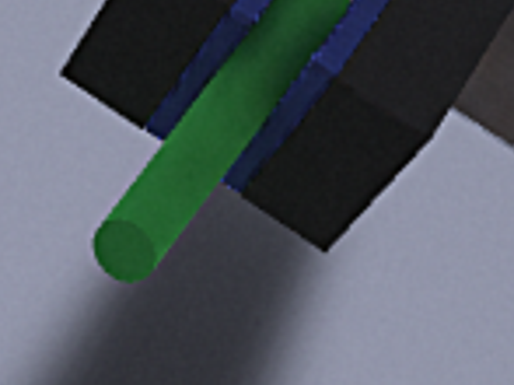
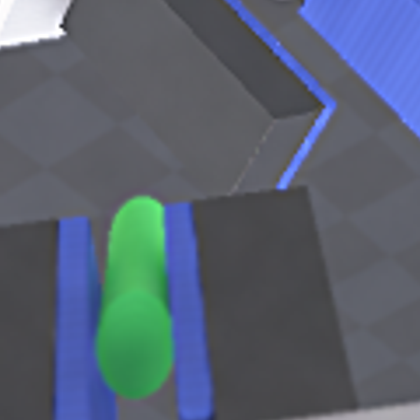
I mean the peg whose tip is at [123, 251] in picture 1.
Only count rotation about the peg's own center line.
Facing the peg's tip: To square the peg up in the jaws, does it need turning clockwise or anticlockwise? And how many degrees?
11° clockwise
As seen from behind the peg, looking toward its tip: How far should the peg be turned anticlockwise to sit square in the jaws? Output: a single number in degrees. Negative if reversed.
11
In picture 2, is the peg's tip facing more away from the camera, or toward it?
away
